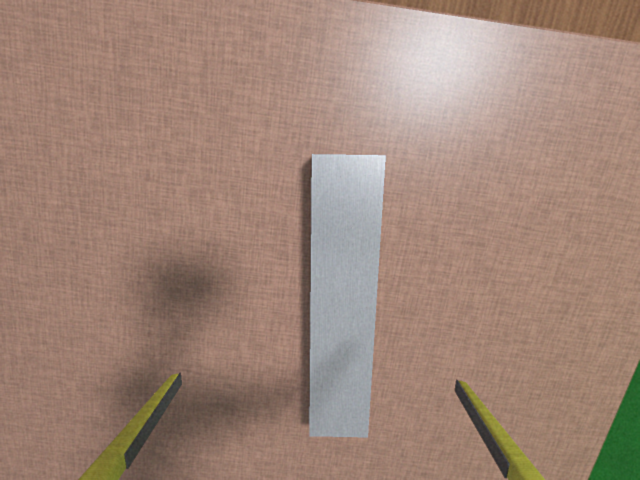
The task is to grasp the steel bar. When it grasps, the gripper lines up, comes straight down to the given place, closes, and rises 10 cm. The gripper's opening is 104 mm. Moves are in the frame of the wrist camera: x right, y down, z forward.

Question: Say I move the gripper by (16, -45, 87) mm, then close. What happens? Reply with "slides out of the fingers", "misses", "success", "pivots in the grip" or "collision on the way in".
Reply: pivots in the grip

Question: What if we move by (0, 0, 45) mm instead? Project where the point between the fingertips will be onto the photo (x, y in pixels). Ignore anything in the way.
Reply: (318, 342)

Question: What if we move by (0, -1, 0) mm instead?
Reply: (318, 378)

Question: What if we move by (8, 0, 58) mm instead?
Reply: (332, 335)
